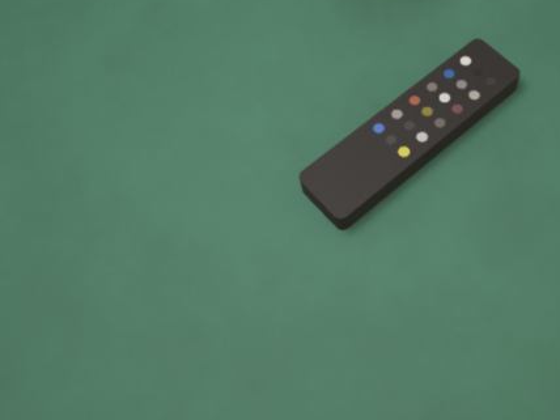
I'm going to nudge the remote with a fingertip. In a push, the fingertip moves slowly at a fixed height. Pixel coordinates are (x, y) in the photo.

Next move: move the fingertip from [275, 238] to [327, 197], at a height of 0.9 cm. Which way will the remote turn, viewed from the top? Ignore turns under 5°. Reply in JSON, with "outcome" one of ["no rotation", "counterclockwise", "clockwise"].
{"outcome": "no rotation"}
